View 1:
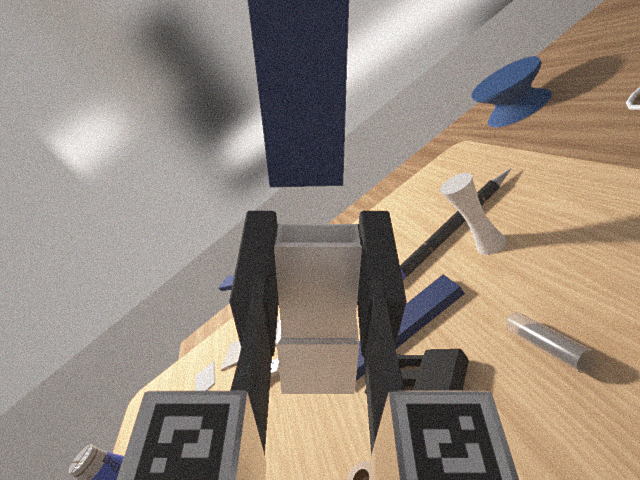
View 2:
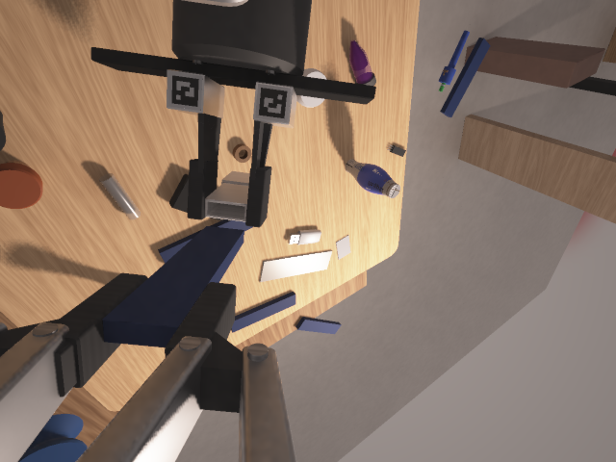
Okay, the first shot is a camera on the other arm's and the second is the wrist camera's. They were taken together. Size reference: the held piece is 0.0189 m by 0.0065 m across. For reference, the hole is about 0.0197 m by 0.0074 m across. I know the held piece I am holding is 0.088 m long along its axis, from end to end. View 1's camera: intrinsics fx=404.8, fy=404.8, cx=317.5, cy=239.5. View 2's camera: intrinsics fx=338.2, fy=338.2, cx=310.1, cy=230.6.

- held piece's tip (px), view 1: (306,179)
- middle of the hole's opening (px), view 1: (317,233)
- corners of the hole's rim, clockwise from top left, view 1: (281,225), (354,225), (356,242), (279,242)
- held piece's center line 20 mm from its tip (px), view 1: (303,106)
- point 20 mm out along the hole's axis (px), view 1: (317,164)
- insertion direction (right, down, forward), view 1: [0.00, 0.79, 0.61]
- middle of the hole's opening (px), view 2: (225,210)
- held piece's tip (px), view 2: (225,234)
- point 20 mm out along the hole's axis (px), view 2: (214,223)
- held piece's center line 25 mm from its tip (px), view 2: (211,250)
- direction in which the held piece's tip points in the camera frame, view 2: [0.00, -0.28, 0.96]
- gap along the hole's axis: 11 mm
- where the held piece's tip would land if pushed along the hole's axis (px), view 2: (231,226)
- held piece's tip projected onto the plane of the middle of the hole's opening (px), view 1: (307,216)
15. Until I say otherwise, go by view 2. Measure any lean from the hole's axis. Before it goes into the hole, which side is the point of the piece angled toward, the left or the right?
It's angled toward the left.
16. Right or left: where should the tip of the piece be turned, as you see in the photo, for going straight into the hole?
right
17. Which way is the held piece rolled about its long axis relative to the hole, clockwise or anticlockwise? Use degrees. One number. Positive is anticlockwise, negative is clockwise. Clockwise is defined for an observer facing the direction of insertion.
1.0
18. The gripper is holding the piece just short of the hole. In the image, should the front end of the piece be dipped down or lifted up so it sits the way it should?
up
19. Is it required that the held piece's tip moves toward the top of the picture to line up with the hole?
yes
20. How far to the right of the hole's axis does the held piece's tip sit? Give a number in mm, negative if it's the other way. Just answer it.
2
